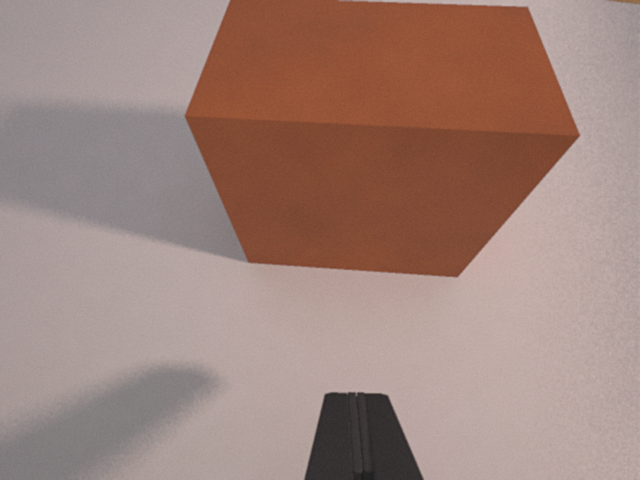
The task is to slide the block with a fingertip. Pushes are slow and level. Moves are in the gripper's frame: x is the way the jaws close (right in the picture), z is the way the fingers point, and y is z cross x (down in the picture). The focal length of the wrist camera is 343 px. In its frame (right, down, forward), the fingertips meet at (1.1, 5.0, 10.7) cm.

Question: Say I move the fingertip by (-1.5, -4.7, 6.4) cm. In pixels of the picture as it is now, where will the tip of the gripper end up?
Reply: (314, 193)

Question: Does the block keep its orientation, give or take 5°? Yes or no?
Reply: No

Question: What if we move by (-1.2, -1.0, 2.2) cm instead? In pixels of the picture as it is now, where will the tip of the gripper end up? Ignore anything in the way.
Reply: (319, 327)

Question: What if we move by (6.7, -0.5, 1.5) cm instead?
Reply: (549, 357)

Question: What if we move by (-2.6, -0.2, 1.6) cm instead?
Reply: (278, 356)

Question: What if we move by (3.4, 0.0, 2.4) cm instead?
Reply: (441, 348)

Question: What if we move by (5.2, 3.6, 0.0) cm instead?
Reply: (496, 477)

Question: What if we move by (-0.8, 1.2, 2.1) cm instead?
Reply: (328, 376)

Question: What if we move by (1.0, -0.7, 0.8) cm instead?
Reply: (386, 363)
